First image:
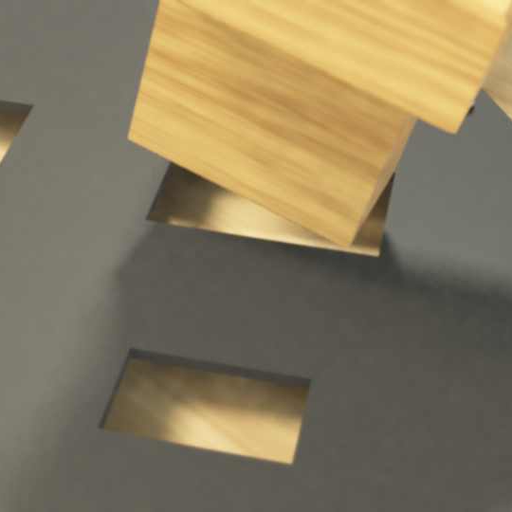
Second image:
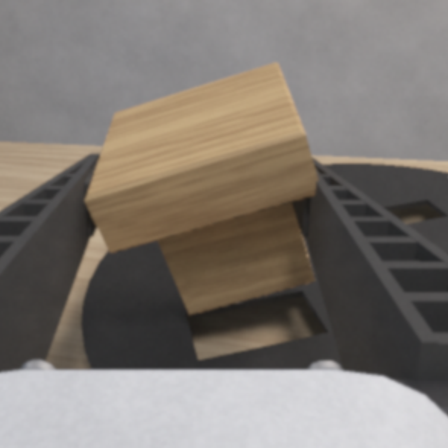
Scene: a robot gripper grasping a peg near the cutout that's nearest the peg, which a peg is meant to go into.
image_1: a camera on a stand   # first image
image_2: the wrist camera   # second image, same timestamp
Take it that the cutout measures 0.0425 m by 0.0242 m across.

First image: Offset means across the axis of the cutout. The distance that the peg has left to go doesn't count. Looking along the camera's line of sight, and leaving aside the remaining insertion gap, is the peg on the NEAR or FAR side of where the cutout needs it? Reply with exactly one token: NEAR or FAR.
NEAR
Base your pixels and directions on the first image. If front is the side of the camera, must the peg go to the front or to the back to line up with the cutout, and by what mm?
To the back, 6.6 mm.
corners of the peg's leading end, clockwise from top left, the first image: (189, 86), (381, 181), (341, 246), (136, 143)
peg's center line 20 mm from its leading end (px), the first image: (292, 71)
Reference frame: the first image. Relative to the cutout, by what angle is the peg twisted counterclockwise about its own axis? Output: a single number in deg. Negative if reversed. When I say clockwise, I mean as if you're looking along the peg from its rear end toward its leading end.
-12
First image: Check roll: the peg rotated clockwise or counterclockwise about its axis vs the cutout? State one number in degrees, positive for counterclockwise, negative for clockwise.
-12
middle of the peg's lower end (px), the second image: (249, 278)
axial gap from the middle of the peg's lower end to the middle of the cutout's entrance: 12.7 mm
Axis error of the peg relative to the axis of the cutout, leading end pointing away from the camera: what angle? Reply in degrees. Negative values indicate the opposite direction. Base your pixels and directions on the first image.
1
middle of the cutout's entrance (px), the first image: (273, 195)
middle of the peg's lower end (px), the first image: (261, 162)
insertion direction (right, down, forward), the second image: [0.08, 0.91, 0.40]
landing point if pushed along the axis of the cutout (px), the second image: (251, 309)
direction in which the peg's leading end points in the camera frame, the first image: [-0.25, 0.69, 0.68]
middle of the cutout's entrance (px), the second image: (254, 322)
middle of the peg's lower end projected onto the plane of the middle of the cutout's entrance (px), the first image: (260, 218)
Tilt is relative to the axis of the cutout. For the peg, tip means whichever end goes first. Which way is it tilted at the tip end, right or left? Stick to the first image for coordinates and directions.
left
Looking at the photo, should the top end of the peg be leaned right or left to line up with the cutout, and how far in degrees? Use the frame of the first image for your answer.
Left, 14°
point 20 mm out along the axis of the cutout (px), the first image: (276, 106)
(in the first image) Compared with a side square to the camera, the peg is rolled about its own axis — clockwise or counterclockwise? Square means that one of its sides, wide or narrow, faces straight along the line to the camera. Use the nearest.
clockwise
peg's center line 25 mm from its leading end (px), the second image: (227, 217)
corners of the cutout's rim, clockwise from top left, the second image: (185, 313), (302, 290), (328, 332), (198, 359)
